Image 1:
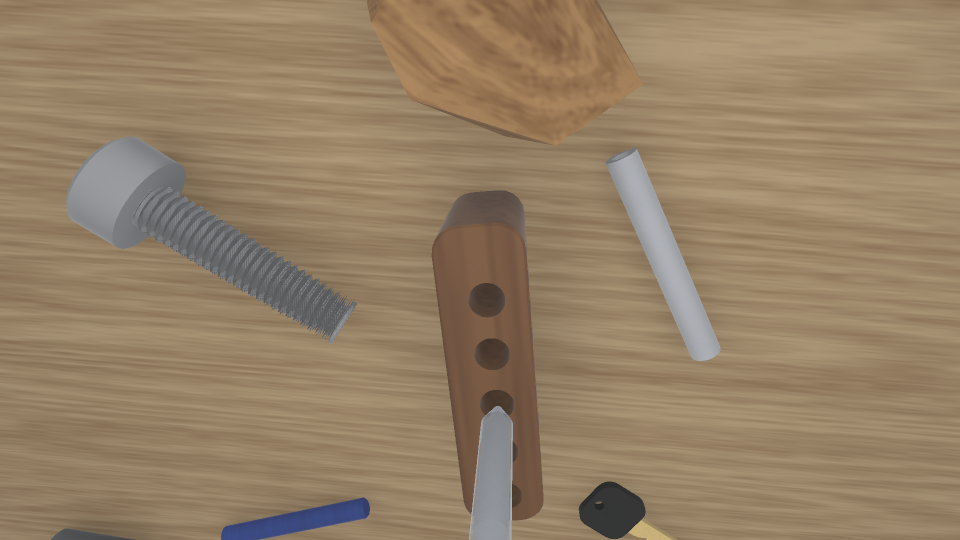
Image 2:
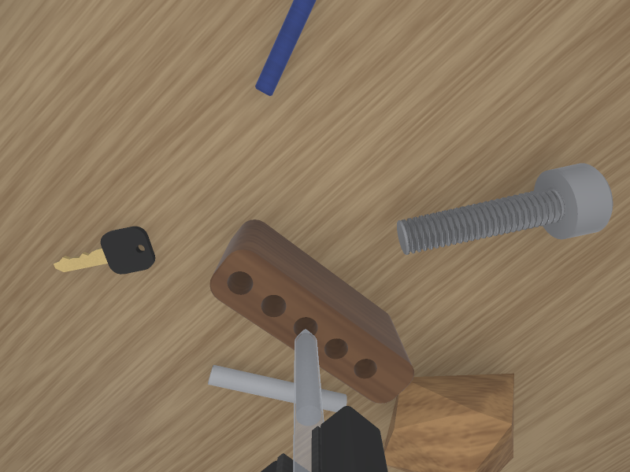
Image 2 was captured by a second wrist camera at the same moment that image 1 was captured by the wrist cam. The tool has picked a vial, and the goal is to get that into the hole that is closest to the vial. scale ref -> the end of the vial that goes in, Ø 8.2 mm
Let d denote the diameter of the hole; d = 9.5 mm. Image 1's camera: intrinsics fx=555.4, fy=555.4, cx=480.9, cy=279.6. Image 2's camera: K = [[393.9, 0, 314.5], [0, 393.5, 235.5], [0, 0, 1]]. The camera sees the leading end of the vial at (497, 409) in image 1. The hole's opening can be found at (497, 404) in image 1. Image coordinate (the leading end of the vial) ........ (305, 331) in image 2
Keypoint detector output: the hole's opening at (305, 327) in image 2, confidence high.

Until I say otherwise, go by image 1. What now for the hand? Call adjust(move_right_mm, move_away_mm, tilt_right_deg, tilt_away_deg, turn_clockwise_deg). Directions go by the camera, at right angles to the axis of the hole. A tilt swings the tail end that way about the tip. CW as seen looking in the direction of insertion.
adjust(-0.3, 0.1, 0, 0, 0)
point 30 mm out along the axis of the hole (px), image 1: (492, 479)
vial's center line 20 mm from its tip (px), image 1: (495, 456)
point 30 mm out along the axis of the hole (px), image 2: (307, 378)
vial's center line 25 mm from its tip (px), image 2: (307, 373)
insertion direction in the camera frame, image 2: [-0.04, -0.31, 0.95]
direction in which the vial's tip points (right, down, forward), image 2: [-0.04, -0.31, 0.95]
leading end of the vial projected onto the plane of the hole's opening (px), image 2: (305, 328)
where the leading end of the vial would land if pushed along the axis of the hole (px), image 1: (498, 404)
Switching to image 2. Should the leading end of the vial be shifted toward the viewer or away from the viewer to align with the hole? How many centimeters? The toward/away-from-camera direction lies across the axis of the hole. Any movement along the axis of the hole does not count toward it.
toward, 0.03 cm
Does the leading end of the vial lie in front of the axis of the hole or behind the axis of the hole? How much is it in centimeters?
behind, 0.03 cm
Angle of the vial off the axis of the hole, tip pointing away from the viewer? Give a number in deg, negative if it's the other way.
0
